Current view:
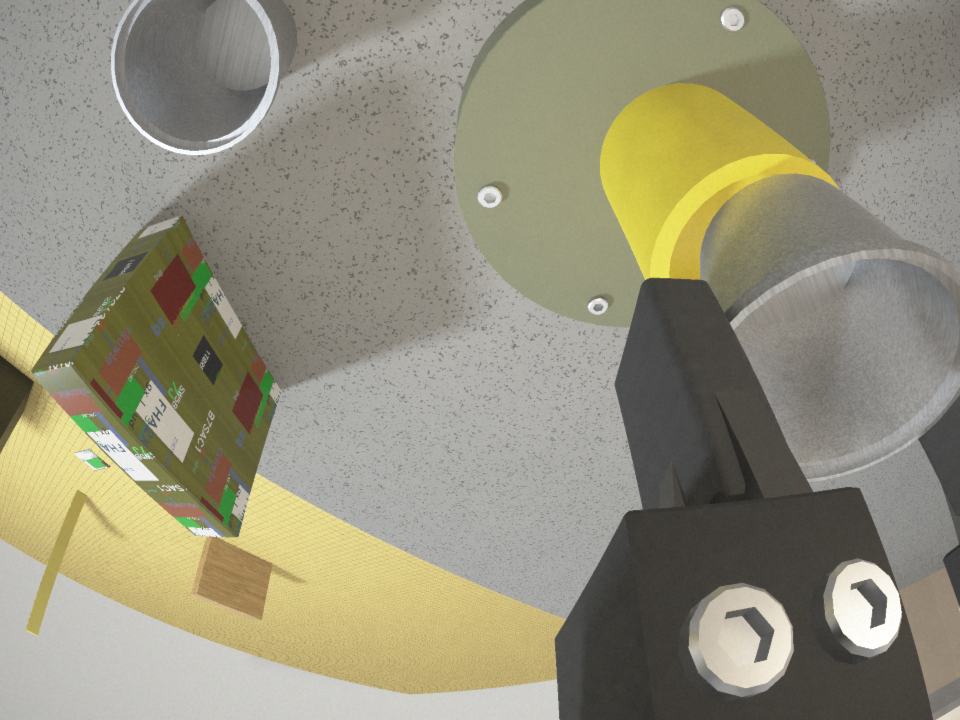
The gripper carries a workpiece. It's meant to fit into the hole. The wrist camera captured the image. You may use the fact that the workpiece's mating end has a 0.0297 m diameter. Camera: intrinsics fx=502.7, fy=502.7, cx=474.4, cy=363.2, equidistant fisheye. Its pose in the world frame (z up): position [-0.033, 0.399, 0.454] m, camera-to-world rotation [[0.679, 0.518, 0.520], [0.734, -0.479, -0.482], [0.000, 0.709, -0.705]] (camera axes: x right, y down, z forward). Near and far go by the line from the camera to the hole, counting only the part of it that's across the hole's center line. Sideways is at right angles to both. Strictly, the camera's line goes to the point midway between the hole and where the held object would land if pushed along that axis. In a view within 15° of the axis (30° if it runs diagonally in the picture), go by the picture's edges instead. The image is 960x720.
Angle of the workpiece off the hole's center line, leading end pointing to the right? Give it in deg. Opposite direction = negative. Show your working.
Leading end at (783, 255)
20 mm back along its center line: (822, 337)
If it were straight, that would be at (842, 337)
The difference has a component of 17.3 px to the left
At about 6.89 px/mm, that's 17.3 / 6.89 = 2.5 mm
Its rear end leans asin(2.5 / 20) = 7° that way, so its leading end points to the right
Answer: 7

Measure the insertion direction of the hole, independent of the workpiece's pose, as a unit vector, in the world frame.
[0.00, 0.00, -1.00]

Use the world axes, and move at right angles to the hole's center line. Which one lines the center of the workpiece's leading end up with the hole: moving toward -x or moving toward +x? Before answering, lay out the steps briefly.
Move to the right ≈ -4.4 mm, along [-0.15, 0.99, 0.00]
Move further from the camera ≈ 1.0 mm, along [0.99, 0.15, 0.00]
x: -4.4 × -0.15 + 1.0 × 0.99 = 1.6 mm
Answer: +x

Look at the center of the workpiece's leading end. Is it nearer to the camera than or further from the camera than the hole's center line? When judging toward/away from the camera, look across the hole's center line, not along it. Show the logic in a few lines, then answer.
Leading end at (783, 255), hole at (756, 260)
Gap along the axis ≈ 4.3 mm
Pushed straight in, it lands at (772, 241)
Its miss has a component of 4.1 px nearer to the camera
Scale that way ≈ 4.21 px/mm
Offset = 4.1 / 4.21 = 1.0 mm
Answer: Nearer

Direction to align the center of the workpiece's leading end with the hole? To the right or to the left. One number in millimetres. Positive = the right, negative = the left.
-4.4

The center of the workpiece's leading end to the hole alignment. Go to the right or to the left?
Left

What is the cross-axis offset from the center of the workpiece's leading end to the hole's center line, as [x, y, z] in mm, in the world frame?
[1.6, -4.2, 0.0]

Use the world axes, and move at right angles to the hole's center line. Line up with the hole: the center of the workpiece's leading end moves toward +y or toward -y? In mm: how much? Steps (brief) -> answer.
Move to the right ≈ -4.4 mm, along [-0.15, 0.99, 0.00]
Move further from the camera ≈ 1.0 mm, along [0.99, 0.15, 0.00]
y: -4.4 × 0.99 + 1.0 × 0.15 = -4.2 mm
Answer: 4.2 mm -y
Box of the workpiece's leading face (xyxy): [700, 174, 861, 323]
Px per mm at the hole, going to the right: 5.5
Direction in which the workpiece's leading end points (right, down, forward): [0.18, -0.71, 0.68]
